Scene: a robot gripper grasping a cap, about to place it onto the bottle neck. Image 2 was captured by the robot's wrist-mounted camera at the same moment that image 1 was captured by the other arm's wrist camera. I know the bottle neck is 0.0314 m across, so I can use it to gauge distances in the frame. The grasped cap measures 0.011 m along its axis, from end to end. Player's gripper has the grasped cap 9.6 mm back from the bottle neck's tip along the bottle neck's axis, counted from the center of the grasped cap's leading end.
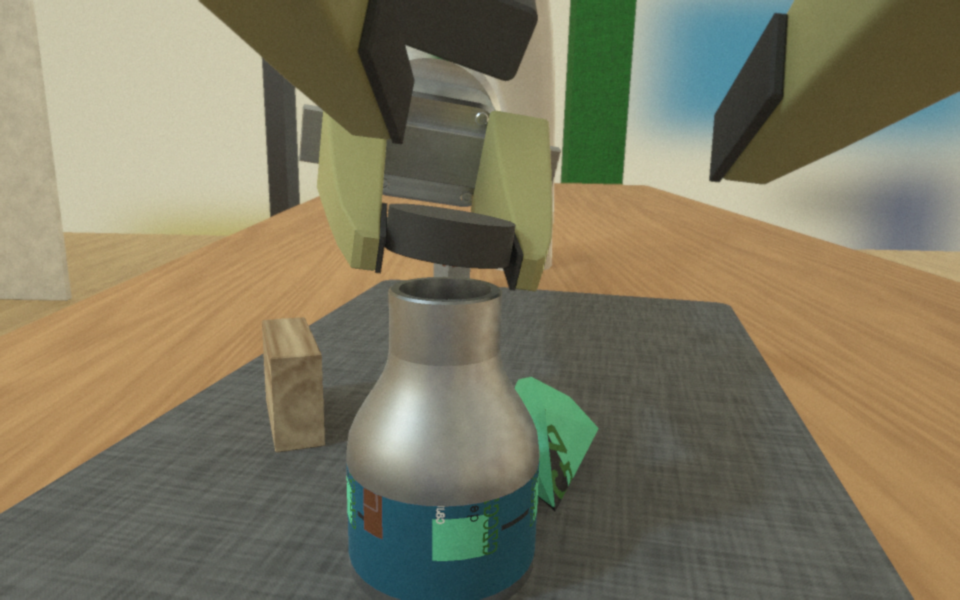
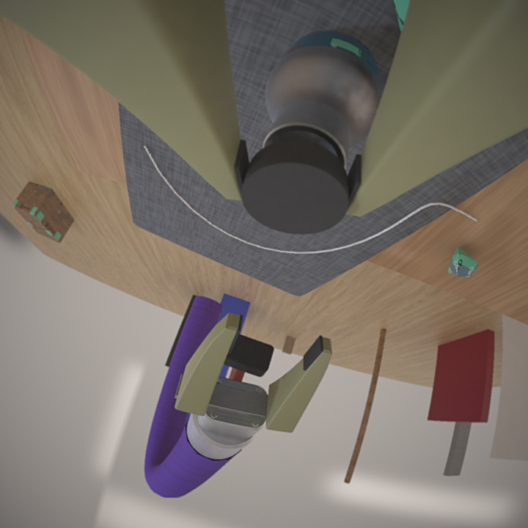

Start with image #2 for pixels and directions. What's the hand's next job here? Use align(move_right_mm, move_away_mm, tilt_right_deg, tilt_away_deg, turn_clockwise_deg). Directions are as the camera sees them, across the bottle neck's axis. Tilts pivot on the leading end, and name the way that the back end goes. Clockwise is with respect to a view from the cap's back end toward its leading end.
align(-0.2, -1.2, -8, 2, 0)
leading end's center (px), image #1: (446, 255)
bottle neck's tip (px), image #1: (445, 288)
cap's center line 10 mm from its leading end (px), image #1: (452, 218)
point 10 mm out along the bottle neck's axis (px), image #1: (446, 252)
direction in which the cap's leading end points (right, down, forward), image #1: [-0.16, 0.97, 0.21]
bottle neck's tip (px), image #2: (303, 159)
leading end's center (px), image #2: (297, 179)
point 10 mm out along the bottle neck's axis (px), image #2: (297, 177)
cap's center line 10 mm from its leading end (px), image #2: (294, 201)
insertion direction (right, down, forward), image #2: [0.29, -0.85, 0.43]
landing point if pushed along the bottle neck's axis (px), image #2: (302, 162)
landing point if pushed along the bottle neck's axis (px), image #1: (446, 289)
